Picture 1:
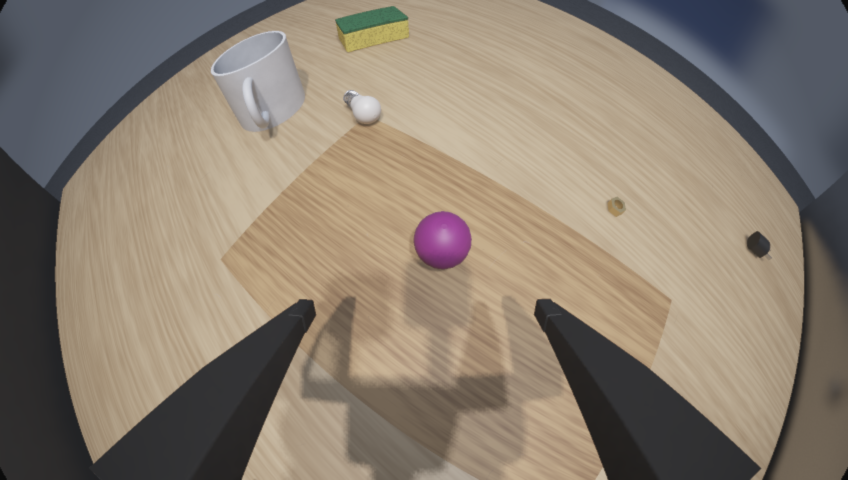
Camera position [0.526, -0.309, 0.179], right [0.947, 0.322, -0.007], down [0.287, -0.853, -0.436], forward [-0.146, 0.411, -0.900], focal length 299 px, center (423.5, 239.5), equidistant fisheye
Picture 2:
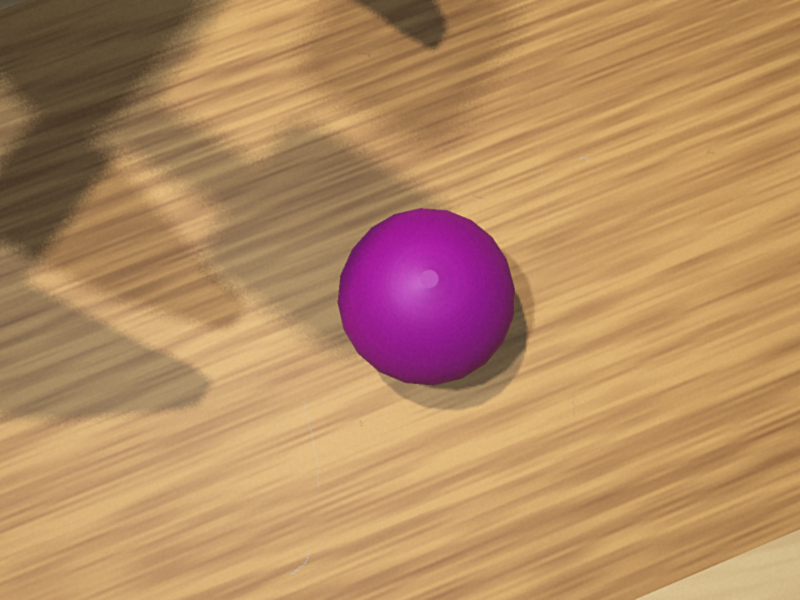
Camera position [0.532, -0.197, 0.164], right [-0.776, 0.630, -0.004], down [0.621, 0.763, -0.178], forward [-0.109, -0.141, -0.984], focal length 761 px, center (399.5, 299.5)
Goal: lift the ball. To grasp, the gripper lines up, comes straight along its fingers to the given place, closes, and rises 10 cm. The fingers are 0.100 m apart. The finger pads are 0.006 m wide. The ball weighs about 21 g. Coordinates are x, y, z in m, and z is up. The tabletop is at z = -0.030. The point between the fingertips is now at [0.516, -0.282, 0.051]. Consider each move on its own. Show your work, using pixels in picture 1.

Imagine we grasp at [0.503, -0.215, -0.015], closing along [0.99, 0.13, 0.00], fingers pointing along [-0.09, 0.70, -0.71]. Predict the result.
Open fingertips: [372, 226] and [505, 249]
Their height above the table: 0.015 m
Way in: clear.
The fingers overlap it by 0.027 m from their tips.
Width at the pads: 0.040 m
Once gripped, the pads press on it head-on.
Weight: about 21 g
Center of mass: [442, 240]
The pads can hold that.
Answer: It's held firmly, and lifts cleanly.

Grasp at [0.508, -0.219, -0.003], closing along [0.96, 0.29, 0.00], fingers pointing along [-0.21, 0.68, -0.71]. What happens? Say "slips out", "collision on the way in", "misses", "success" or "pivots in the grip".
Open fingertips: [371, 234] and [515, 238]
Their height above the table: 0.027 m
Way in: clear.
The fingers overlap it by 0.015 m from their tips.
Width at the pads: 0.038 m
Once gripped, the pads press on it about 15° from head-on.
Weight: about 21 g
Center of mass: [442, 240]
The pads can hold that.
Answer: success
